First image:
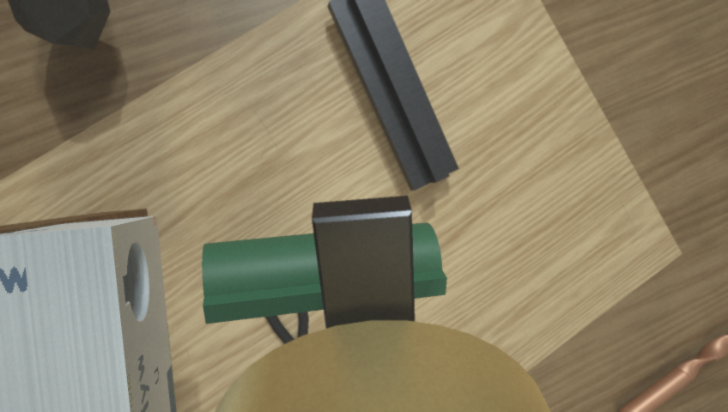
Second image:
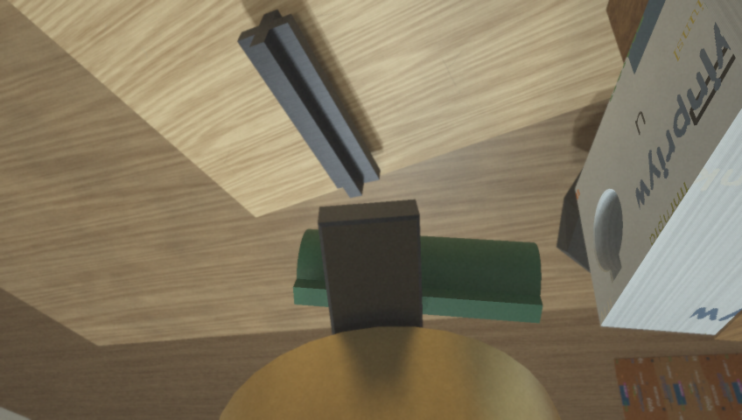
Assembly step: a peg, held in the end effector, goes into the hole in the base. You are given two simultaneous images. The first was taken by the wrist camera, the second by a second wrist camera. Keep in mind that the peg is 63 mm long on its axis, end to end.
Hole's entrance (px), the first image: [138, 280]
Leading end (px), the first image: [208, 282]
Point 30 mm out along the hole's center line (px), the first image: [241, 270]
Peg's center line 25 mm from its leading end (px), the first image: [300, 272]
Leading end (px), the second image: [532, 281]
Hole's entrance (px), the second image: [606, 230]
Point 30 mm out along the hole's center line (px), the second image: [500, 224]
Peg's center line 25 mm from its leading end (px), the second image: [439, 275]
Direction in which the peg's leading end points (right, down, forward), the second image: [0.99, 0.06, -0.11]
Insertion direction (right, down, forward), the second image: [0.99, 0.06, -0.11]
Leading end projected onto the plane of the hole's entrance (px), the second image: [618, 287]
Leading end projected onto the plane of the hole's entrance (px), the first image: [120, 292]
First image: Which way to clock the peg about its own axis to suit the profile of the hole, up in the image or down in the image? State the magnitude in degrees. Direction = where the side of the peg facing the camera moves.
23.9° up
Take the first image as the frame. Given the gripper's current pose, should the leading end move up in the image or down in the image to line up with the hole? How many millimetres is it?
3 mm up
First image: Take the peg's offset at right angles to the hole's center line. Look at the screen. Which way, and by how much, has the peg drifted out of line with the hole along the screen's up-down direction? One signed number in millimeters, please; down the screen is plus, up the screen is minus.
+3 mm
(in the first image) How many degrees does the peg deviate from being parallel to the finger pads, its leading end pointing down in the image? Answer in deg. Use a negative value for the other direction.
-4.0
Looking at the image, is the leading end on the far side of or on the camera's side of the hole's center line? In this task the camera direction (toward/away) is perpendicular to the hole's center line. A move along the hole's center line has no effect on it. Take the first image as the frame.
Camera's side
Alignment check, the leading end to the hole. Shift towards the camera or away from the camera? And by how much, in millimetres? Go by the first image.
19 mm away
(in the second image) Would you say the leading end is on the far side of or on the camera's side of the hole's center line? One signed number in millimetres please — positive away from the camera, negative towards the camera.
-11
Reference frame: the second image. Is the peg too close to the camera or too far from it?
Too close
